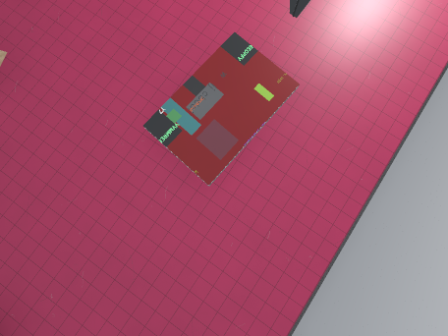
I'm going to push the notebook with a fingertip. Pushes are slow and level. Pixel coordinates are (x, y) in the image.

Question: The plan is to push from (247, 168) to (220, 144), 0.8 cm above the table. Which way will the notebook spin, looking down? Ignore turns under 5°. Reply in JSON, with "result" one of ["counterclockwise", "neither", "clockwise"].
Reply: {"result": "clockwise"}
